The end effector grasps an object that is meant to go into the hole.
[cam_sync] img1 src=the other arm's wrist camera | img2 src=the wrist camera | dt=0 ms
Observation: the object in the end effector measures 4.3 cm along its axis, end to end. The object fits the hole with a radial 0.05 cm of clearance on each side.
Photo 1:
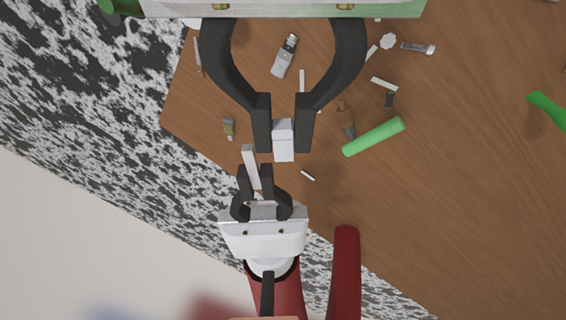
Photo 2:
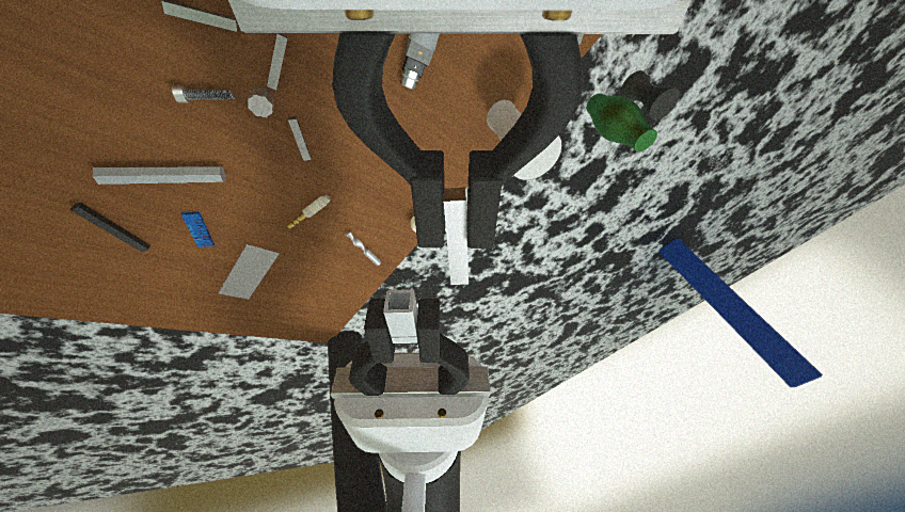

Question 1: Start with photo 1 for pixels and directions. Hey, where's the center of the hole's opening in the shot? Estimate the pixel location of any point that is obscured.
x=284, y=154

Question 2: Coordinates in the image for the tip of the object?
x=247, y=147

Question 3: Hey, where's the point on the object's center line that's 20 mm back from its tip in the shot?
x=252, y=167

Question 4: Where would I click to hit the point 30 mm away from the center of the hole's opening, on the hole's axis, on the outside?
x=286, y=182

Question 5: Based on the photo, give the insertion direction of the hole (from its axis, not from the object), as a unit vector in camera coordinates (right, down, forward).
[-0.05, -0.66, -0.75]

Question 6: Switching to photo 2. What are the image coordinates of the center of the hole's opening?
x=399, y=300

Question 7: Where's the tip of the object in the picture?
x=459, y=277

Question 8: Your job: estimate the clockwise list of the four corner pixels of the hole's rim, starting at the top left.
x=390, y=293, x=410, y=292, x=408, y=308, x=387, y=309

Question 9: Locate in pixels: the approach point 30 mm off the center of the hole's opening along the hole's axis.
x=386, y=246

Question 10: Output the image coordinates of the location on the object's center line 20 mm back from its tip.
x=457, y=244

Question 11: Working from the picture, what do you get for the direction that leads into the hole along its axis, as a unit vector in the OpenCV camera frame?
[0.03, 0.72, 0.69]

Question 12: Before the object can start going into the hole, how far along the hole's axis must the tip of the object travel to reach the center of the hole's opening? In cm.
0.21 cm

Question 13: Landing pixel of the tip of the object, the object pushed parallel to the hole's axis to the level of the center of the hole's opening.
x=459, y=281

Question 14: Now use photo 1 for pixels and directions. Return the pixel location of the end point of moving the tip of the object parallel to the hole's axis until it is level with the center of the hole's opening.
x=246, y=145

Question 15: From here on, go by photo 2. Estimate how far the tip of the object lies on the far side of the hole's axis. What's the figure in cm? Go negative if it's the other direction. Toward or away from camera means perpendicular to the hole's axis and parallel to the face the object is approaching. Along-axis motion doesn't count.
+0.66

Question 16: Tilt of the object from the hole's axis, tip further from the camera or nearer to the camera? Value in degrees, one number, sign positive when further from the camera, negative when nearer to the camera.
+3

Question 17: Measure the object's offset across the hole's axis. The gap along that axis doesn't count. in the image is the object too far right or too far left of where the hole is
too far right

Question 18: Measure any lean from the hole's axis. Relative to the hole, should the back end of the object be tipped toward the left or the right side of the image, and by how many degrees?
Toward the right side, 2 degrees

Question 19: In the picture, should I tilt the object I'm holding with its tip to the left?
Yes

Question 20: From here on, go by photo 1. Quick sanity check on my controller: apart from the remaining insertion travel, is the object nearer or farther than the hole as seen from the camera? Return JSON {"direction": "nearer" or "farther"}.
{"direction": "farther"}

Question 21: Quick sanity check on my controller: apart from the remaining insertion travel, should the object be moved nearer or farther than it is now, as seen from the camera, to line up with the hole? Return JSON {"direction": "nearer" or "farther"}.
{"direction": "nearer"}

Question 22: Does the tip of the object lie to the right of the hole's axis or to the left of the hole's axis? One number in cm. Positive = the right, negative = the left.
-2.27

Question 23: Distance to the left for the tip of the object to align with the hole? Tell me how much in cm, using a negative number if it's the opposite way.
-2.27
